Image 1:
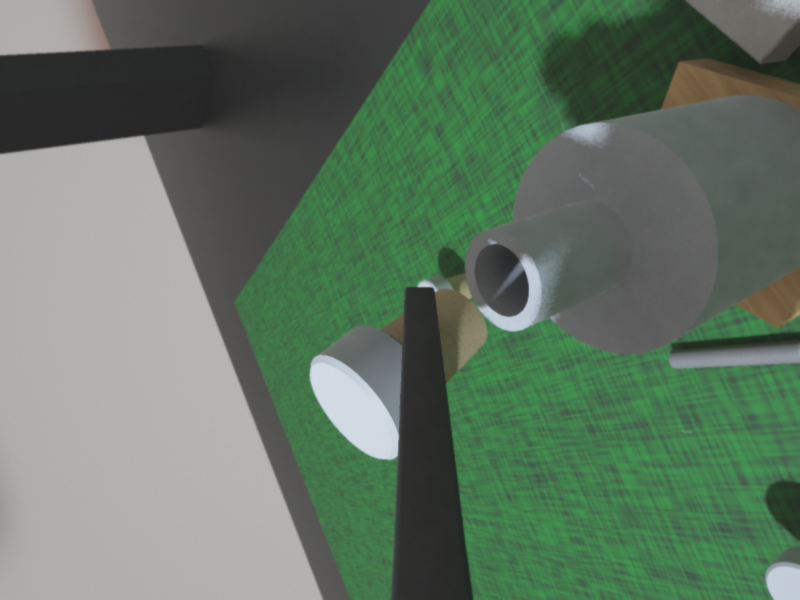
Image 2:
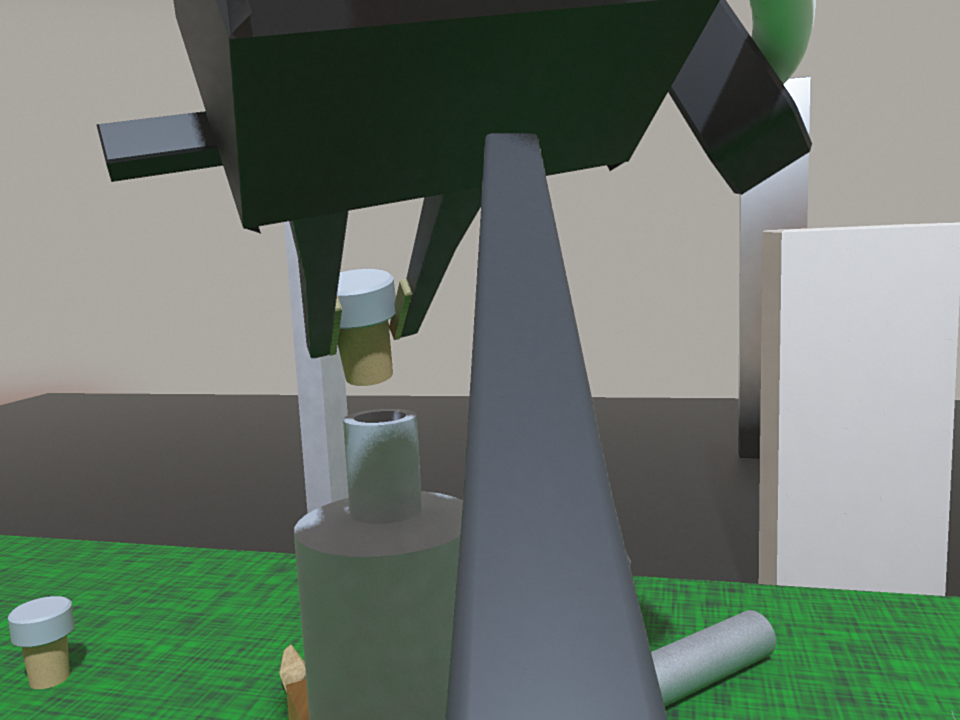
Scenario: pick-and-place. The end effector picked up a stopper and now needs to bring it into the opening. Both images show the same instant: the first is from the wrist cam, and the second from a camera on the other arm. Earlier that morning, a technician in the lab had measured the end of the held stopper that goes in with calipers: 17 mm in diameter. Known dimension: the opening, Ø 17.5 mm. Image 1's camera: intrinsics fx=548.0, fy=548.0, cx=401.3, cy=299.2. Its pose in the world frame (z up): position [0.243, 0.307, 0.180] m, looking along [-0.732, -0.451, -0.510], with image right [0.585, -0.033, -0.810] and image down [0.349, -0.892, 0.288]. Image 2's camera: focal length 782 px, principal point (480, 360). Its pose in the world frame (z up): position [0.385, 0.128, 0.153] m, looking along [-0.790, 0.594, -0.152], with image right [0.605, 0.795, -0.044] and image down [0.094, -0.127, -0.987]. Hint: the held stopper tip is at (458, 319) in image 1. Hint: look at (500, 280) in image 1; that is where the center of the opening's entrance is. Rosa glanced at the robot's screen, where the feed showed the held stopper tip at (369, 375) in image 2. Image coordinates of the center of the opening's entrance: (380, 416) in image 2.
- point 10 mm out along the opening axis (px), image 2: (378, 387)
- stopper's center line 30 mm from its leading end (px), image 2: (355, 287)
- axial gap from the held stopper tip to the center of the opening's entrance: 14.6 mm
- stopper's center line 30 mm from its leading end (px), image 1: (359, 403)
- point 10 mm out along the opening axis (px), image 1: (468, 293)

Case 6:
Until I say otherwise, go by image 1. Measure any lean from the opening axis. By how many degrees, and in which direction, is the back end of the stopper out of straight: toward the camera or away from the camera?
2°, toward the camera

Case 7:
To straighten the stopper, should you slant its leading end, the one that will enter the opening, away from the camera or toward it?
toward
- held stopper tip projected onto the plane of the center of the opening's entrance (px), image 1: (505, 299)

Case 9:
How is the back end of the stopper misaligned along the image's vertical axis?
Tilted down
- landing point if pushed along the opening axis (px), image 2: (372, 419)
